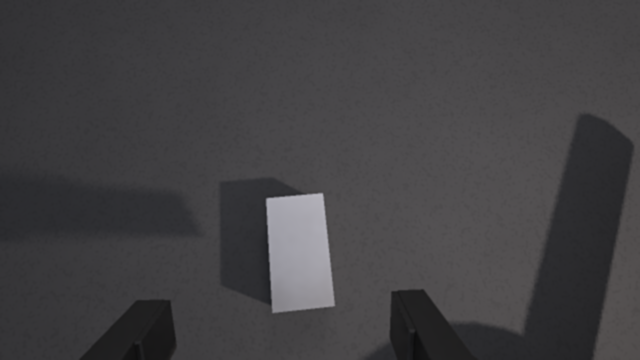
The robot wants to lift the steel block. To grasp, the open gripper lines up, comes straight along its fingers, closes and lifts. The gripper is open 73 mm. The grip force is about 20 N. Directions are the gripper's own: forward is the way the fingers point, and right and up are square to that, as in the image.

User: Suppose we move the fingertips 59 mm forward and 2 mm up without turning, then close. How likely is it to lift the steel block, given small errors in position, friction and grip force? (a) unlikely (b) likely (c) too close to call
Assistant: c

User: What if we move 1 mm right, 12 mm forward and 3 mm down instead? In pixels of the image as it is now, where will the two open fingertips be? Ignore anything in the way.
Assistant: (191, 309) and (384, 301)

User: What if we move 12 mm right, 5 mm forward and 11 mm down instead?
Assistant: (217, 338) and (418, 329)

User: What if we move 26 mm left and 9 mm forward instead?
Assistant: (112, 308) and (314, 300)
